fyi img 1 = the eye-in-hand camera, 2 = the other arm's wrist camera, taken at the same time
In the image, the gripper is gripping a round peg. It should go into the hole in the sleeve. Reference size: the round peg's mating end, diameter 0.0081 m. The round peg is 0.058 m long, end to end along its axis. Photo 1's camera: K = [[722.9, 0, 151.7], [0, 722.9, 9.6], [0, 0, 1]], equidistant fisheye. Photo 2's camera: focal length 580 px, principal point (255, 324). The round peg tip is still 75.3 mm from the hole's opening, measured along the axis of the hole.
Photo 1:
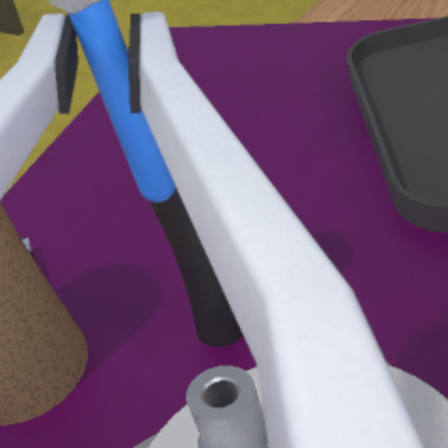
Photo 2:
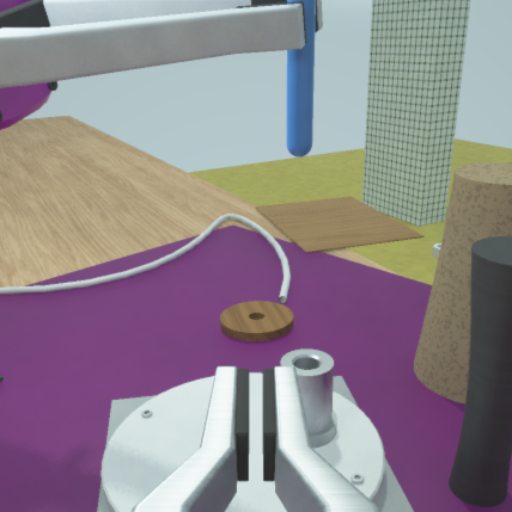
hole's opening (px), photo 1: (220, 392)
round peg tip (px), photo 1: (162, 197)
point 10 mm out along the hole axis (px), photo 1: (213, 371)
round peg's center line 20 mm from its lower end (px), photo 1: (133, 123)
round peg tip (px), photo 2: (299, 156)
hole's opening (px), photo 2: (307, 361)
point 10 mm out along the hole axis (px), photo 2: (307, 338)
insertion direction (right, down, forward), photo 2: [0.03, 0.89, 0.45]
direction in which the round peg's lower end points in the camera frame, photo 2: [0.02, 0.92, 0.40]
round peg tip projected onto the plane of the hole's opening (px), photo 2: (299, 363)
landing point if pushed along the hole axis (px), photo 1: (227, 398)
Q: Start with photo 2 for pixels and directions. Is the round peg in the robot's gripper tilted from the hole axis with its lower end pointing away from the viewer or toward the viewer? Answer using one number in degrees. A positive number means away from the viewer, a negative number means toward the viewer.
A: -3
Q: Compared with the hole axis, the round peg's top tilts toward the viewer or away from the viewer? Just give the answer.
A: away
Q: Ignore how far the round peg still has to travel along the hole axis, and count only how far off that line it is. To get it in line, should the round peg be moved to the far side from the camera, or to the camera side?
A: To the far side from the camera, 0.9 mm.
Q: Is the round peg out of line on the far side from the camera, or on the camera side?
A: On the camera side, 0.9 mm.
